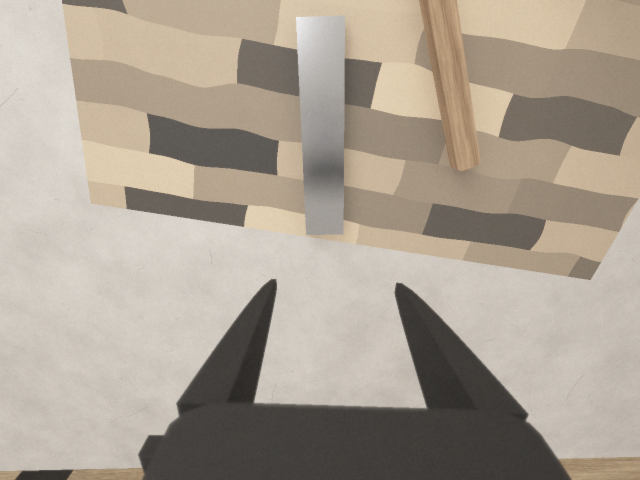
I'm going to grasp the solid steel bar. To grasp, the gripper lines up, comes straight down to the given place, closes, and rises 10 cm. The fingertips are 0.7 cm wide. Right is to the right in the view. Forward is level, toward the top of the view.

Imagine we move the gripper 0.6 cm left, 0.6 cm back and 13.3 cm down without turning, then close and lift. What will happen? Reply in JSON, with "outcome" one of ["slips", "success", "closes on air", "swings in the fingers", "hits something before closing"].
{"outcome": "swings in the fingers"}

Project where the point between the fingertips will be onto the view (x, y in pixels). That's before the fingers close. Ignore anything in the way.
(324, 218)

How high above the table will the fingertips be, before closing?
0.8 cm

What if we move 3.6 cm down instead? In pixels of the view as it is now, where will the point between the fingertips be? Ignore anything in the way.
(333, 257)

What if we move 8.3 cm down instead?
(332, 231)

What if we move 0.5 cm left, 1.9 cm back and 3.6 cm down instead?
(325, 282)

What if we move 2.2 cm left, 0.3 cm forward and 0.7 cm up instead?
(295, 287)

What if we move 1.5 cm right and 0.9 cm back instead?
(361, 299)

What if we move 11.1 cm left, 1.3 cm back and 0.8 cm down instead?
(150, 296)

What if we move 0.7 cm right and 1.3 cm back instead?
(346, 305)

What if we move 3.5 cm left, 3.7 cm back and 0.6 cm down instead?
(278, 331)
